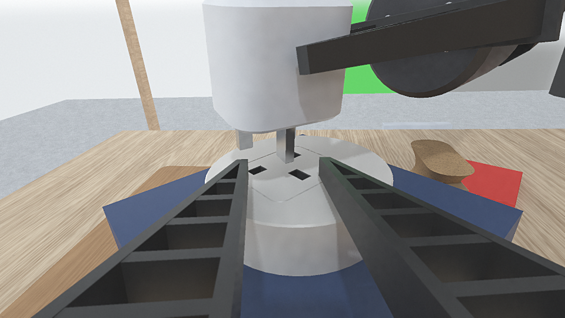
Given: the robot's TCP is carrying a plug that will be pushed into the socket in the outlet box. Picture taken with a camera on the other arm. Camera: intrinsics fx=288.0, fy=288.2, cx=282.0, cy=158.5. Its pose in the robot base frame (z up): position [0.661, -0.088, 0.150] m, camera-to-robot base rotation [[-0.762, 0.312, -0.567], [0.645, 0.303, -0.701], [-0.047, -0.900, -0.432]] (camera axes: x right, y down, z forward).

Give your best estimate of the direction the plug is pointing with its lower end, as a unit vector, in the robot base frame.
[0.00, -0.09, -1.00]
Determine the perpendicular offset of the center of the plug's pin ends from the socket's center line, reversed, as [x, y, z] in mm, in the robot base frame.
[-6.1, 0.1, 0.0]
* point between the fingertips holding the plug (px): (256, 65)
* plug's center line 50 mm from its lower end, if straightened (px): (268, 25)
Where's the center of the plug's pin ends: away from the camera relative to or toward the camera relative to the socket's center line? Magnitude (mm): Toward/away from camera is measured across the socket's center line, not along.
toward, 3.8 mm
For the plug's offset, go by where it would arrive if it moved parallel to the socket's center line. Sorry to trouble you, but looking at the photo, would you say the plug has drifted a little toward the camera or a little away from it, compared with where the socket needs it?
toward
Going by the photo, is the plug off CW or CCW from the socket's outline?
It's off 12° CW.
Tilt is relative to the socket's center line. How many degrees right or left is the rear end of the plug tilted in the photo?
3° right.
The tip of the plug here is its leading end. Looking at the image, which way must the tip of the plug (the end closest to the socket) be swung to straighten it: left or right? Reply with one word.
right
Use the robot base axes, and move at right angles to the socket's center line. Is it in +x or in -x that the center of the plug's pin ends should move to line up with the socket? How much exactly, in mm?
-x, 6.1 mm
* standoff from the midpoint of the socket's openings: 10.9 mm
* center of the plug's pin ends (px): (276, 151)
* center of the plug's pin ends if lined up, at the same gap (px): (287, 147)
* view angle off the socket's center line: 62°
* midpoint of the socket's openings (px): (288, 169)
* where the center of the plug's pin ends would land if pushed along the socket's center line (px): (277, 173)
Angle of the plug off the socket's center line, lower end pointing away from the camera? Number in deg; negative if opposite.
4
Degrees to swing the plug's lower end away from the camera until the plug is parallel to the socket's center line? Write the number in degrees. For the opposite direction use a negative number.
-4
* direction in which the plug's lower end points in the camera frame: [-0.01, 0.87, 0.50]
